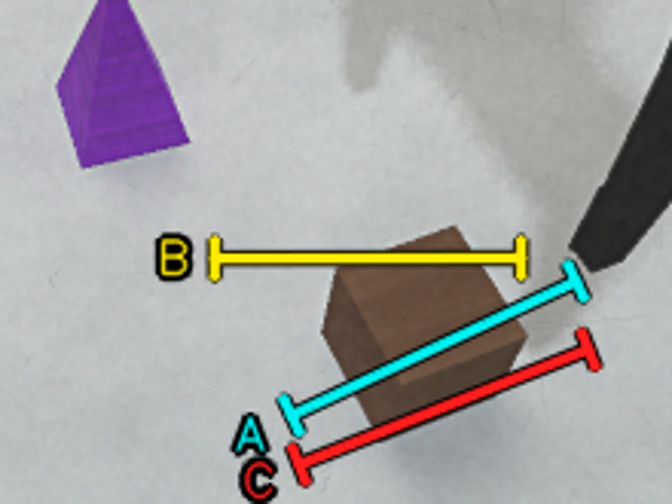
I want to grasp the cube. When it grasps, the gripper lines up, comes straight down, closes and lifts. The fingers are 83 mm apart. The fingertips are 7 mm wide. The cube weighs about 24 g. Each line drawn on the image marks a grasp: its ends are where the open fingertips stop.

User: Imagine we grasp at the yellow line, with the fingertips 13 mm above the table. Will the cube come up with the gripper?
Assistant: No
